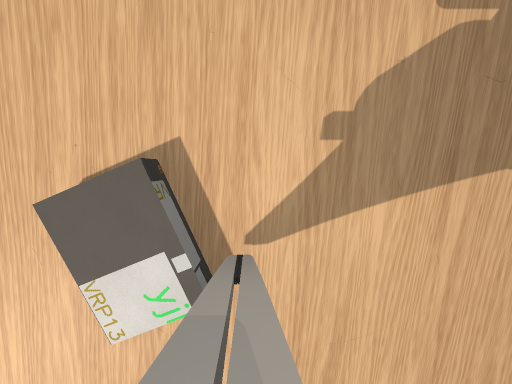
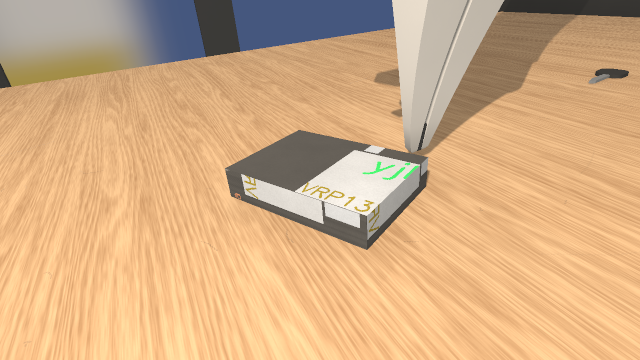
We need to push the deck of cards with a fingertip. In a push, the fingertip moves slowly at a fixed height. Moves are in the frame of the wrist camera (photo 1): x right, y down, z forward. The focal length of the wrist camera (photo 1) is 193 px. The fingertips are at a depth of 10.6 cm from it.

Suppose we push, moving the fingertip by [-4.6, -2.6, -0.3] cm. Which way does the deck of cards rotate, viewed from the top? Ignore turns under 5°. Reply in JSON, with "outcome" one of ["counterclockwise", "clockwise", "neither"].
{"outcome": "counterclockwise"}

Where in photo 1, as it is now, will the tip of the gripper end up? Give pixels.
[152, 211]

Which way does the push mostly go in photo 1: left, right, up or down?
left

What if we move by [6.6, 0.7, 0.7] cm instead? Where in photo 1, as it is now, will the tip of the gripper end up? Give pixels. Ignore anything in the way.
[353, 264]

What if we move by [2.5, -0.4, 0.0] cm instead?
[285, 249]

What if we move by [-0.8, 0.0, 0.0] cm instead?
[226, 257]

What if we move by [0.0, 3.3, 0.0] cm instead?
[240, 316]

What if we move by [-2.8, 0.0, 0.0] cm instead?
[189, 258]
